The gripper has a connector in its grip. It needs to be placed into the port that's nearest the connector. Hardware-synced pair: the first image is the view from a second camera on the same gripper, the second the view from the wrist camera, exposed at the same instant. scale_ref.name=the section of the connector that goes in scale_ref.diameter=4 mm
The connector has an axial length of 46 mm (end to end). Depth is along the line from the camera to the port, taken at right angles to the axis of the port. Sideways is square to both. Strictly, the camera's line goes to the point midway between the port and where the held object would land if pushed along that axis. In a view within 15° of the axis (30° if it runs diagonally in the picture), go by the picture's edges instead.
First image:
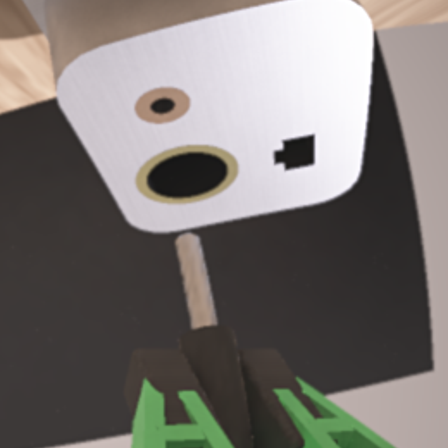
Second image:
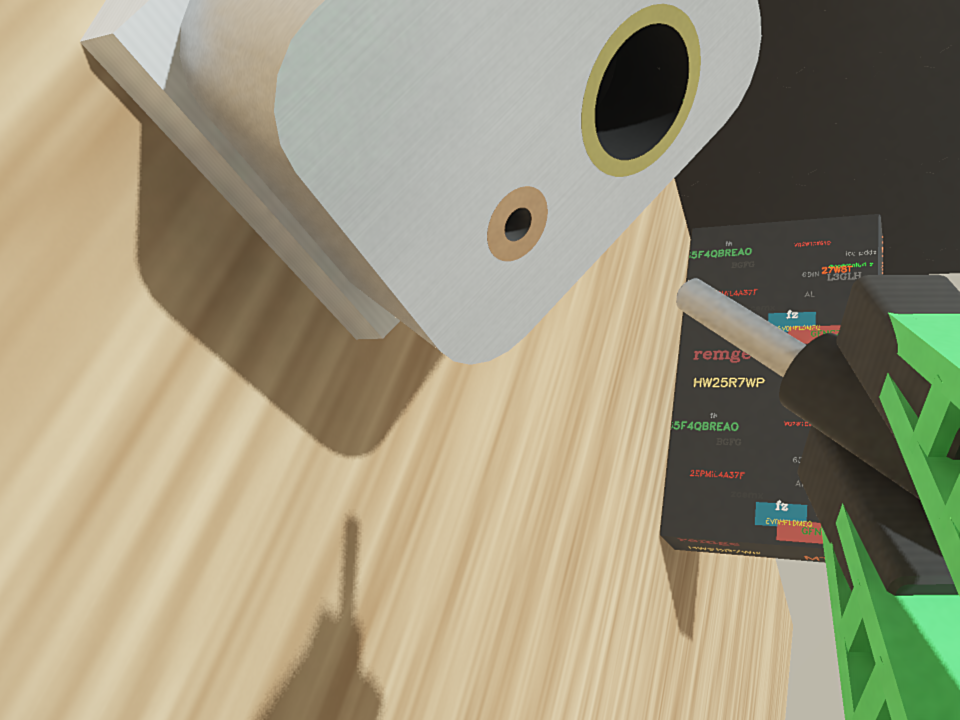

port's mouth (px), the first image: (162, 105)
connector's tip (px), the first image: (186, 238)
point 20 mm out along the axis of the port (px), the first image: (184, 197)
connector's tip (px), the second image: (685, 291)
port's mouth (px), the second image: (517, 224)
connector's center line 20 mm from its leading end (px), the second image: (826, 381)
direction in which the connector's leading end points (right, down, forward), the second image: [-0.55, -0.50, 0.67]
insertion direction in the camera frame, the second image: [-0.62, -0.46, 0.63]
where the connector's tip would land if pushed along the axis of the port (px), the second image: (537, 212)
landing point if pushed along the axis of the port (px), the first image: (160, 117)
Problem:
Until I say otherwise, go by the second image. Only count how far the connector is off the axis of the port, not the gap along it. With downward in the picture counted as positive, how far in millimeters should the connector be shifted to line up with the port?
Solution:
+2.5 mm
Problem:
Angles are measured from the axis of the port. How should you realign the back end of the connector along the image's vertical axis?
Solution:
Tilt it up
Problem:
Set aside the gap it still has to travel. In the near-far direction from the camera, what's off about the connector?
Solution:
It's too far from the camera.
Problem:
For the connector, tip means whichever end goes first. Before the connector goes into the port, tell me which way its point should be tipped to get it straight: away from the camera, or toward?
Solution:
Toward
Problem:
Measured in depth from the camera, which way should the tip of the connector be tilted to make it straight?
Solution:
Toward the camera
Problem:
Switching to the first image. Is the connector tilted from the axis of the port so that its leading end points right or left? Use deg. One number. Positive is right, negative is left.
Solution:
-2
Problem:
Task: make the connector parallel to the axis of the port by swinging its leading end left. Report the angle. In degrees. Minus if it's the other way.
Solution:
-2
